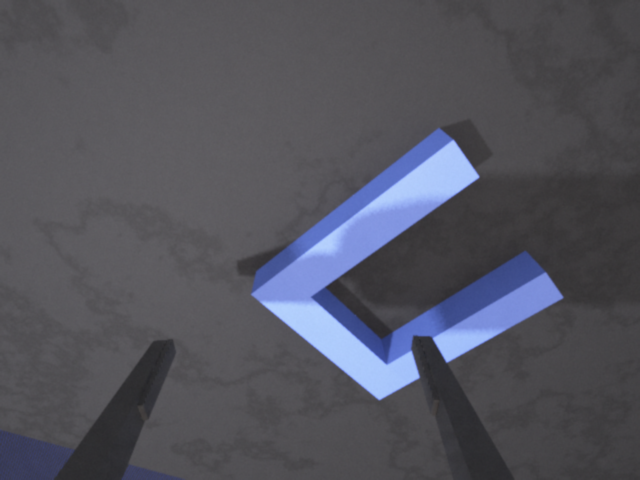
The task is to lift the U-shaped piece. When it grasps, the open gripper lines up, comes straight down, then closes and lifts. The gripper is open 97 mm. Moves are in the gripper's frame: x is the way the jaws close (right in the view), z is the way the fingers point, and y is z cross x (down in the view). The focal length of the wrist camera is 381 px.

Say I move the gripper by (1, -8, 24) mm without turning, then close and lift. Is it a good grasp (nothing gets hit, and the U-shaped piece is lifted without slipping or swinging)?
No.

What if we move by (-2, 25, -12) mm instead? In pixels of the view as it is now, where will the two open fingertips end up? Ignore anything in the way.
(171, 411) and (406, 407)

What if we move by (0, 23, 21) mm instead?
(198, 348) and (396, 345)

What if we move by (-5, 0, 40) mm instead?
(190, 287) and (384, 284)

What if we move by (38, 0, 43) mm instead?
(277, 281) and (467, 278)

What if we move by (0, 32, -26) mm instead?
(169, 454) and (417, 450)

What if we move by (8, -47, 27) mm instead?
(194, 212) and (429, 209)
